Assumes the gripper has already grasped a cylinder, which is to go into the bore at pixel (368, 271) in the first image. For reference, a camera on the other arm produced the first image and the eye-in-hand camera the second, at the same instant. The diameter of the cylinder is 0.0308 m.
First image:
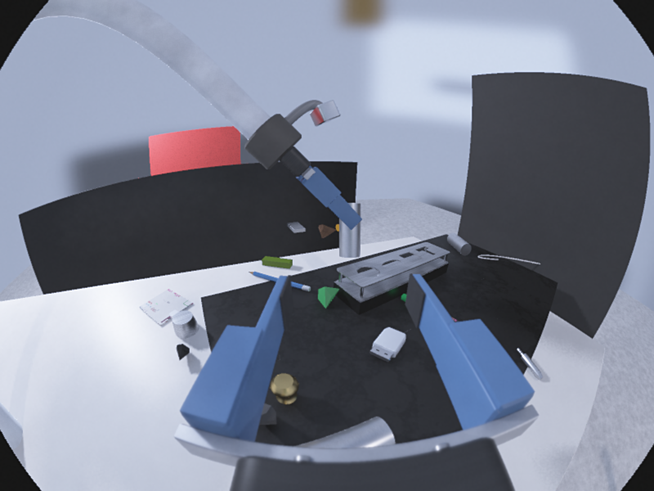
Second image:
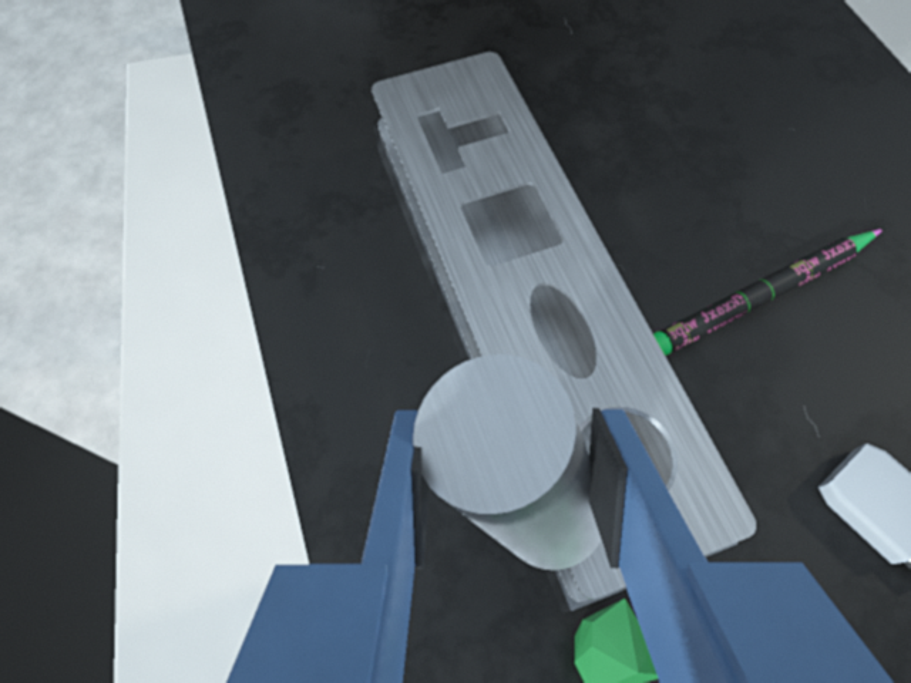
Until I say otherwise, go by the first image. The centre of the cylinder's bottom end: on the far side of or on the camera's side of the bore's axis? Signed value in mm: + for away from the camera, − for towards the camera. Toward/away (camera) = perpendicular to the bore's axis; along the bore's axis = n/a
17
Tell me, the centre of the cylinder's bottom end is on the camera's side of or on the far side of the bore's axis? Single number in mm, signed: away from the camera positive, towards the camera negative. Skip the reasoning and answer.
17
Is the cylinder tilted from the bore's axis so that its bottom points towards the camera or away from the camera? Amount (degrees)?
towards, 15°
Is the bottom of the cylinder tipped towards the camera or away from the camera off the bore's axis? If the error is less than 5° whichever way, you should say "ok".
towards
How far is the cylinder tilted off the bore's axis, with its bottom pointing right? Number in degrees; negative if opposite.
4
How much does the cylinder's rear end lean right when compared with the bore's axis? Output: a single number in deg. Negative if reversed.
-4
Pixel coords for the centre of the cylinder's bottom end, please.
(349, 256)
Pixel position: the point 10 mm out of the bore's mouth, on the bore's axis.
(368, 264)
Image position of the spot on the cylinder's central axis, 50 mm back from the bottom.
(350, 221)
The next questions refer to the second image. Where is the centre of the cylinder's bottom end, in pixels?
(551, 513)
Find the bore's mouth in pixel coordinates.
(624, 456)
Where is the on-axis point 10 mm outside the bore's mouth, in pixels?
(632, 447)
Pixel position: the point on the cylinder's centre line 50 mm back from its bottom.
(518, 466)
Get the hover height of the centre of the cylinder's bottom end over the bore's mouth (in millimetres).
13 mm
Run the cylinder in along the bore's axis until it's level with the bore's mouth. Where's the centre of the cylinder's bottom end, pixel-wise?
(546, 520)
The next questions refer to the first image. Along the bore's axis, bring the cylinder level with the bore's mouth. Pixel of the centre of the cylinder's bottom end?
(349, 264)
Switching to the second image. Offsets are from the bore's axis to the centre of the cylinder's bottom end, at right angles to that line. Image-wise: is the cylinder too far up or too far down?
Too far down
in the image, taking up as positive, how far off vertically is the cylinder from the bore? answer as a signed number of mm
-20 mm
